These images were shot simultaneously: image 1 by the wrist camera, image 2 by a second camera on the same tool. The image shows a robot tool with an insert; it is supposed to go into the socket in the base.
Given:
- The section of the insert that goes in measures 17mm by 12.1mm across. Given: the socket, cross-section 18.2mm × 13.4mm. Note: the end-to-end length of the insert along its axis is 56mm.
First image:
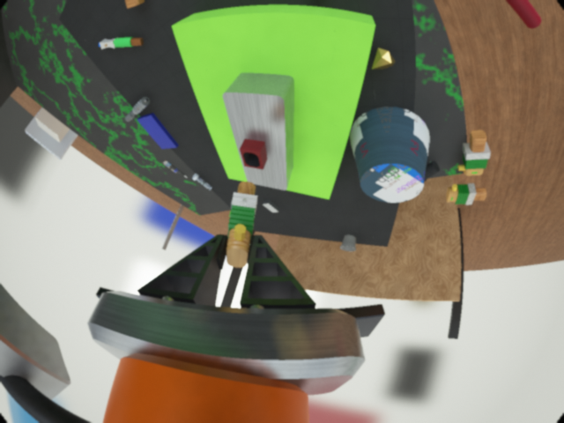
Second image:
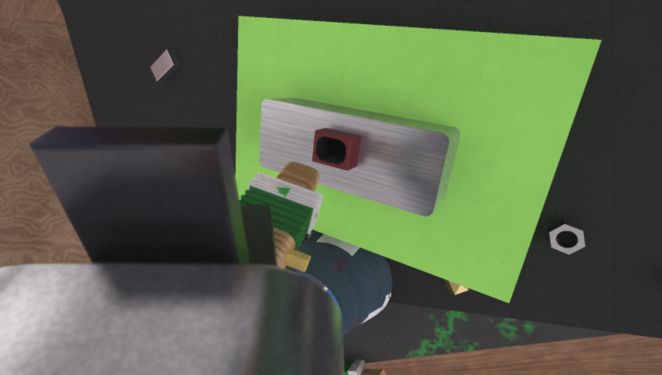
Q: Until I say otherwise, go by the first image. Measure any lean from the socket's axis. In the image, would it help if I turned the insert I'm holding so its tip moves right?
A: Yes
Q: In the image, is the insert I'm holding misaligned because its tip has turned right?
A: No
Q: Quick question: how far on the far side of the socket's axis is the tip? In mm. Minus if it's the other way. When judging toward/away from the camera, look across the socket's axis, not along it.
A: -4.3
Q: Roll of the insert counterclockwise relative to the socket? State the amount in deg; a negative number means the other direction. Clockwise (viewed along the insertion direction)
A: -12
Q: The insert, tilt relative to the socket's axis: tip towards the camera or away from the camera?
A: away
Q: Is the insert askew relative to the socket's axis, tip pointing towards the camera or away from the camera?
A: away
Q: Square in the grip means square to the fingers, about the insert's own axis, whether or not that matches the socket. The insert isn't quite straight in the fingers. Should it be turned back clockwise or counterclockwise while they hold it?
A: It should be turned back counterclockwise, 12 degrees.
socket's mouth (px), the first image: [251, 160]
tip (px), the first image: [246, 189]
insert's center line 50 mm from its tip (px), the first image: [238, 249]
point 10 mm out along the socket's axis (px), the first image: [247, 169]
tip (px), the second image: [302, 174]
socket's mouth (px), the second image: [330, 150]
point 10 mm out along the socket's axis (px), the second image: [320, 153]
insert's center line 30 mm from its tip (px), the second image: [277, 213]
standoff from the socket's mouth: 28.7 mm
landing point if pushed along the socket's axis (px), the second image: [332, 163]
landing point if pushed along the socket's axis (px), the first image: [258, 159]
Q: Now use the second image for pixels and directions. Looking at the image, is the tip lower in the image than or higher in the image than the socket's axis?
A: lower
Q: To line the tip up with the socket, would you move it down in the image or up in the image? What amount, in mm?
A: up, 6.7 mm
